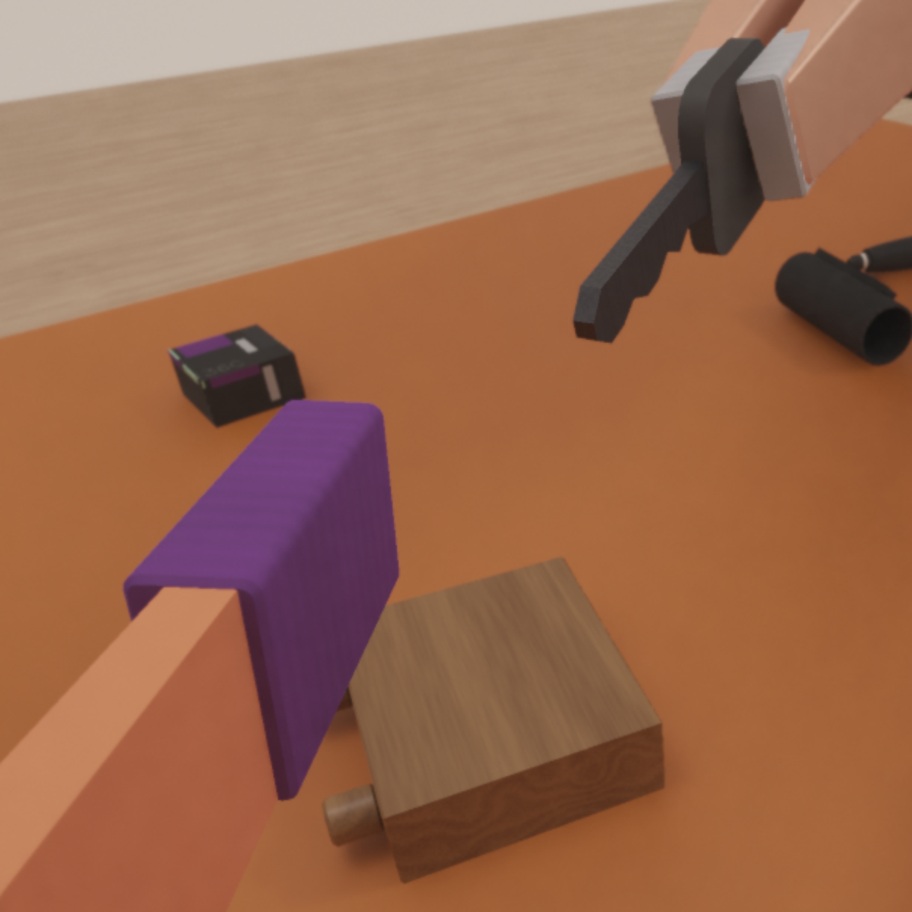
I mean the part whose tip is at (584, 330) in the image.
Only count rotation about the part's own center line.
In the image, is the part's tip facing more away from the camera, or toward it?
toward
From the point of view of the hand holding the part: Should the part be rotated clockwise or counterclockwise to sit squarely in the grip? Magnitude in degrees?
clockwise, 12°
